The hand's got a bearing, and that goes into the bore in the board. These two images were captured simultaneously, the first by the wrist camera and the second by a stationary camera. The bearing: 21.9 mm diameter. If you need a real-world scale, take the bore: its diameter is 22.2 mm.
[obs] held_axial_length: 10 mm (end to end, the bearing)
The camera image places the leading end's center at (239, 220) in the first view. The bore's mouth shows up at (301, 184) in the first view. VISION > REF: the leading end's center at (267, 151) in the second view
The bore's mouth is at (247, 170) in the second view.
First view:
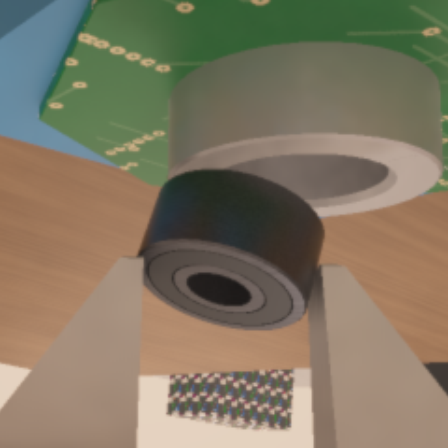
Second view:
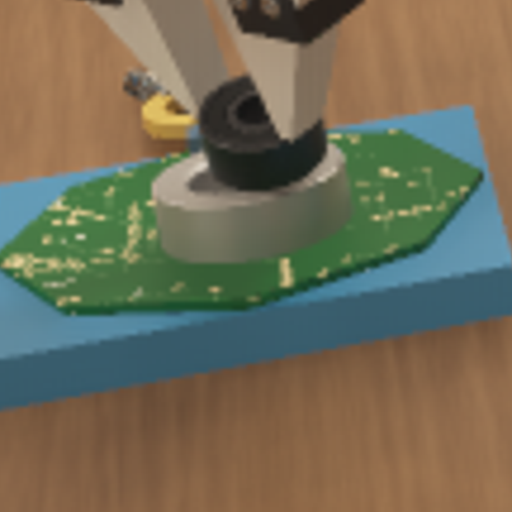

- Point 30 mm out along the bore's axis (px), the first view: (303, 415)
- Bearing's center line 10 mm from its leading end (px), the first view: (219, 288)
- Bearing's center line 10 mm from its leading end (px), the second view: (258, 110)
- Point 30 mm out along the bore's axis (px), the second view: (222, 17)
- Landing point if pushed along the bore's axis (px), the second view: (272, 179)
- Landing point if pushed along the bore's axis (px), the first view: (239, 179)

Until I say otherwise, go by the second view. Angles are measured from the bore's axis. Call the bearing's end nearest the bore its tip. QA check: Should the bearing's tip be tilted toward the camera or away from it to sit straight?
The tip should be tilted 22° toward the camera.

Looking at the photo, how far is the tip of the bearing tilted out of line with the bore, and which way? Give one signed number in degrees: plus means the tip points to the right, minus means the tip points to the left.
2°

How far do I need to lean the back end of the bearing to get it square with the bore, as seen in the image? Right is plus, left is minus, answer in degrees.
2°

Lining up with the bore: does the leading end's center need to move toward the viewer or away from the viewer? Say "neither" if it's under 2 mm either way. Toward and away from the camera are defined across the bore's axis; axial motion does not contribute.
Away

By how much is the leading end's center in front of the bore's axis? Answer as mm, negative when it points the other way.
+7
